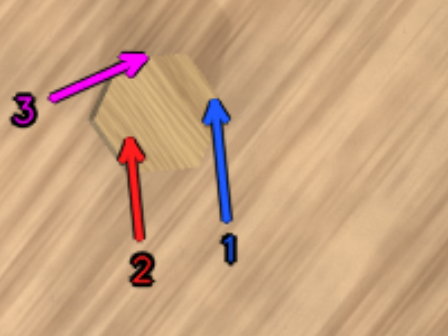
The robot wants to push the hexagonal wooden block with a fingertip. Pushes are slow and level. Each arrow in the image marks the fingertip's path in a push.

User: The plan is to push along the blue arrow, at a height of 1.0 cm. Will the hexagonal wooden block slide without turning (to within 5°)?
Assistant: No
